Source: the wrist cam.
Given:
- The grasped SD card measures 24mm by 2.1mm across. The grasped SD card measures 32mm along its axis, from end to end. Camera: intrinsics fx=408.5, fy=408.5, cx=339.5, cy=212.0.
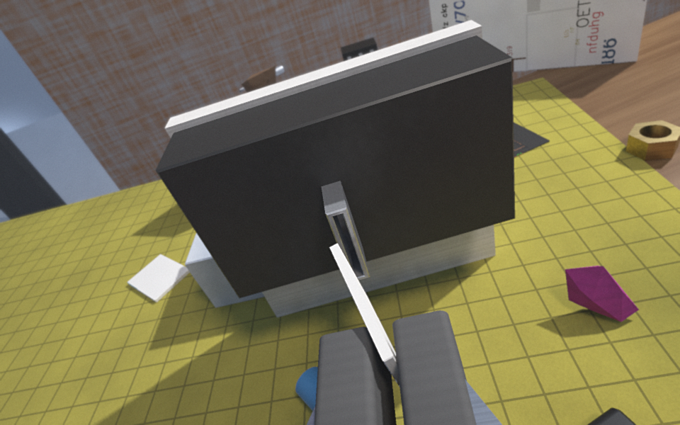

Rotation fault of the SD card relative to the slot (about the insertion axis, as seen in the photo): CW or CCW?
CCW
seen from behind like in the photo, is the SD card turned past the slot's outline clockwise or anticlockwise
anticlockwise
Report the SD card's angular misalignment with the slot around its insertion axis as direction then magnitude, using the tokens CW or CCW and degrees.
CCW 6
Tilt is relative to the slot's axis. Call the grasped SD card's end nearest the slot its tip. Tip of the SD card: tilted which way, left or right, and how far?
11° to the left
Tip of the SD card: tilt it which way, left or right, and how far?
11° to the right
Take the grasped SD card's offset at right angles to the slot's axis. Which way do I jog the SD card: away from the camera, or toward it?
away
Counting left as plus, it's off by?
1.3 mm
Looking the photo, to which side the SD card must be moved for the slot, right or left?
Right
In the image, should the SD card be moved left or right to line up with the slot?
Right
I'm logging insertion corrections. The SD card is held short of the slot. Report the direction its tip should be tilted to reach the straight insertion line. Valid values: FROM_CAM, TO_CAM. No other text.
FROM_CAM
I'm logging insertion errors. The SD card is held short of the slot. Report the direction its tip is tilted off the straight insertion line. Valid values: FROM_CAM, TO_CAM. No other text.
TO_CAM
